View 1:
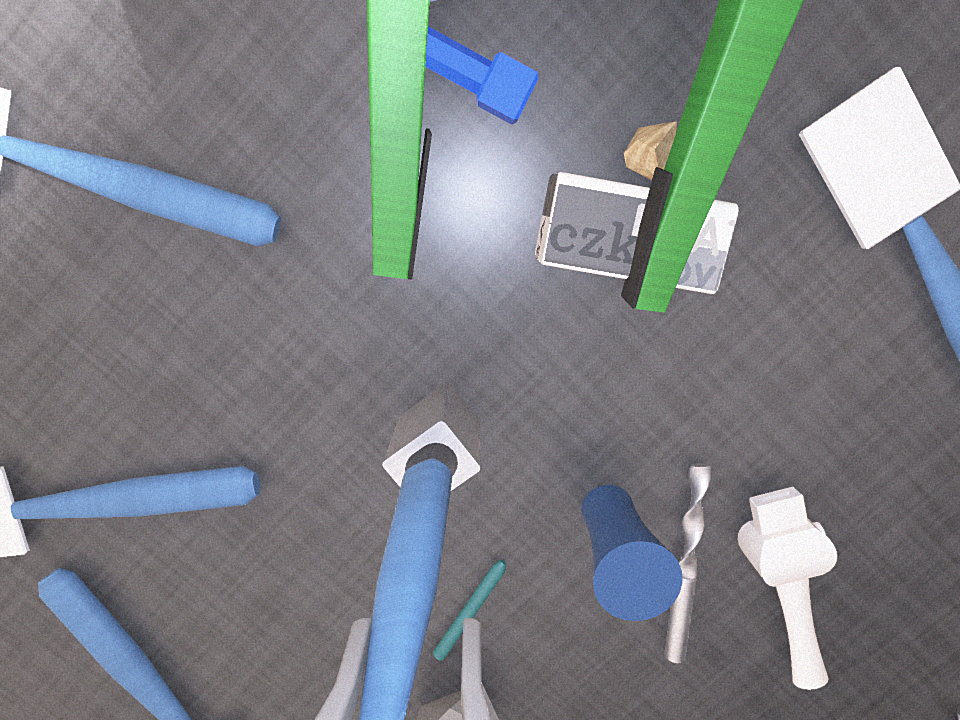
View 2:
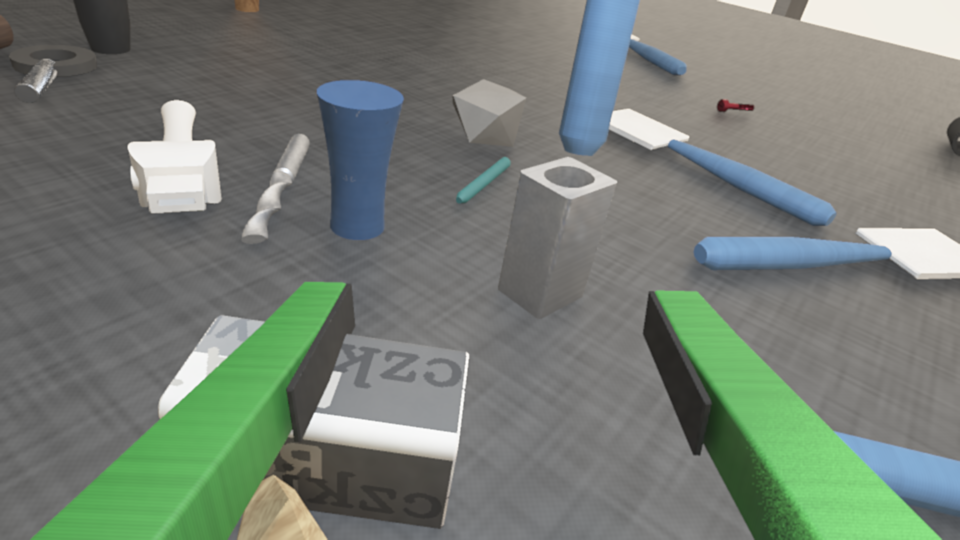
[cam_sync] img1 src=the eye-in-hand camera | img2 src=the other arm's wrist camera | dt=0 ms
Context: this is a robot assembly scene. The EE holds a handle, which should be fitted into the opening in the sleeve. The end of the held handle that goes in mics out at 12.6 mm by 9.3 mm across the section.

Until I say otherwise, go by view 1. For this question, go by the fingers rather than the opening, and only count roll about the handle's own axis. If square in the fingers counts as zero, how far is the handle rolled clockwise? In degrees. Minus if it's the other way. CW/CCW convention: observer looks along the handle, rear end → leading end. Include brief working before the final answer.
Across its leading end, its midline runs from (416, 473) to (442, 464)
Square in the fingers, that would run from (414, 468) to (444, 469)
So it's rolled about 24° counterclockwise
Answer: -24

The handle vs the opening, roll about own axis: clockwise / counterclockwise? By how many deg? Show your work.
Across its leading end, its midline runs from (416, 473) to (442, 464)
Matched to the opening, that would run from (417, 475) to (440, 461)
So it's rolled about 14° clockwise
Answer: clockwise, 14 degrees

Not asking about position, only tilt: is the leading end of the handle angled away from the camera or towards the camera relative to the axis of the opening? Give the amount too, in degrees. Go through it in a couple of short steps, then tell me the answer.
If it were straight, the handle would be seen about 23° from end-on
It's seen about 37° from end-on
Its rear end leans 37 - 23 = 14° away from the camera, so its leading end points towards the camera
Answer: towards, 14 degrees

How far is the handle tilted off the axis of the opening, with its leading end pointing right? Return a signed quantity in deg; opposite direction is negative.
1

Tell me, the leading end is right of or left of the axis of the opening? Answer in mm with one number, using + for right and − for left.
-0.4

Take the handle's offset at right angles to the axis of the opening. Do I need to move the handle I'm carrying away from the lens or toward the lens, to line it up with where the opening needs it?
I need to move it away from the lens.
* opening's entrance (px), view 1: (431, 466)
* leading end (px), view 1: (429, 468)
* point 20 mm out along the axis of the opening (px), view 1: (425, 499)
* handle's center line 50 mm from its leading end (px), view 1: (398, 628)
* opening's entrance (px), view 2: (569, 176)
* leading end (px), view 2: (578, 152)
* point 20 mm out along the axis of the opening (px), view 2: (588, 101)
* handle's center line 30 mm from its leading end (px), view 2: (607, 23)
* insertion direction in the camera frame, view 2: [-0.14, 0.82, 0.56]
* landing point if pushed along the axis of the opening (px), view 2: (571, 181)
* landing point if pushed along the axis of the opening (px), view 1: (431, 457)
